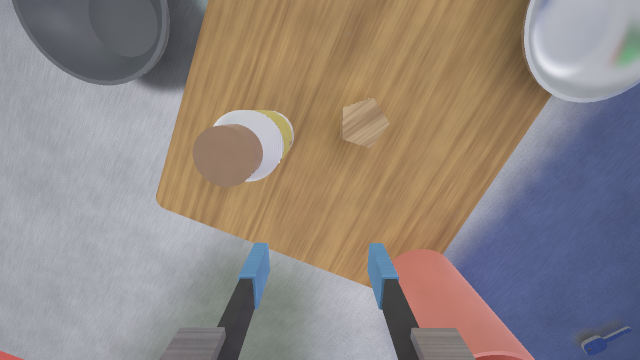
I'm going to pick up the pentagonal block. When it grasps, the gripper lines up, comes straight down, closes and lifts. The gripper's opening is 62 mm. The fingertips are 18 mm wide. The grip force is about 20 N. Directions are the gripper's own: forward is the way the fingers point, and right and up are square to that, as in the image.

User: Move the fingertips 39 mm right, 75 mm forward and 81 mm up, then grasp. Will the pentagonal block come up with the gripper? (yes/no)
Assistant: yes

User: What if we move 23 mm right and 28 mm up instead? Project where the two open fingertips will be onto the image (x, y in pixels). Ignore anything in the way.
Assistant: (305, 215) and (409, 216)

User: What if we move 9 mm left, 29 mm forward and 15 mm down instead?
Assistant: (265, 251) and (346, 251)
